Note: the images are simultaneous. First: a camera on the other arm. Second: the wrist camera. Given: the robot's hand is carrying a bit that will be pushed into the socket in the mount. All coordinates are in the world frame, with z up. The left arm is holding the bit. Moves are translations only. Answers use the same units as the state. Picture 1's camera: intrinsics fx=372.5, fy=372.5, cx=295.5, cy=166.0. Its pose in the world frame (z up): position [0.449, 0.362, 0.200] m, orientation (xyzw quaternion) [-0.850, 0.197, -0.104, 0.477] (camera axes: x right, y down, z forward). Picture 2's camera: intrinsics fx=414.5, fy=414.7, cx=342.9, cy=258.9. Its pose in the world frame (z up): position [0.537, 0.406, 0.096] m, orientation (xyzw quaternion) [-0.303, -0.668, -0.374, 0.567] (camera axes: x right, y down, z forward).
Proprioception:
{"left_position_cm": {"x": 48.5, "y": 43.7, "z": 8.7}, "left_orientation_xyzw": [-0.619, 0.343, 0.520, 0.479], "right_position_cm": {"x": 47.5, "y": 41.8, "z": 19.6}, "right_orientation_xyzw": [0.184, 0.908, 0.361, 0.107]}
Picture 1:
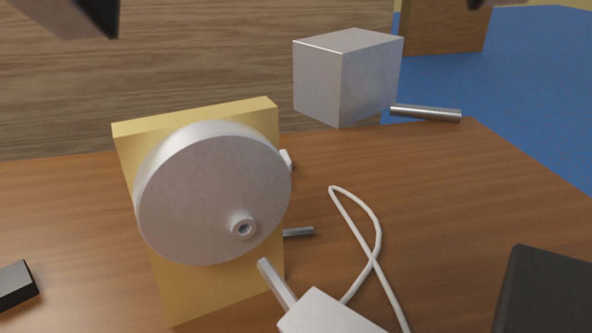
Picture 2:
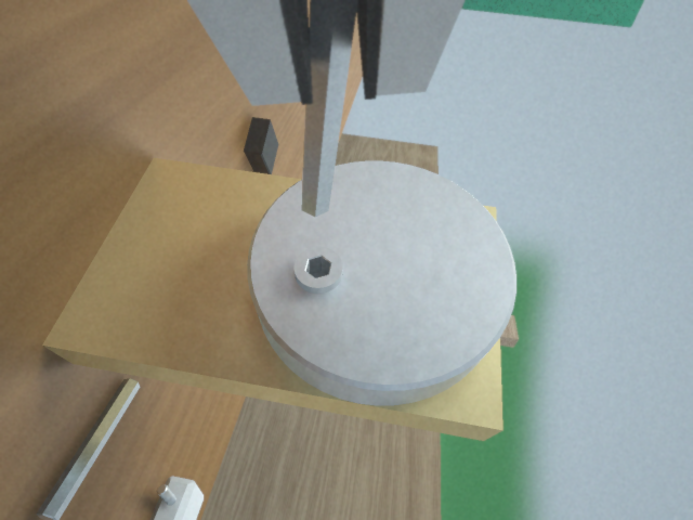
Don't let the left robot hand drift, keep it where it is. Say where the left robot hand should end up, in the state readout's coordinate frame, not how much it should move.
{"x": 48.5, "y": 43.7, "z": 8.7}
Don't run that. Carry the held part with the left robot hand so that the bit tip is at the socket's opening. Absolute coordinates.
{"x": 48.5, "y": 46.1, "z": 8.7}
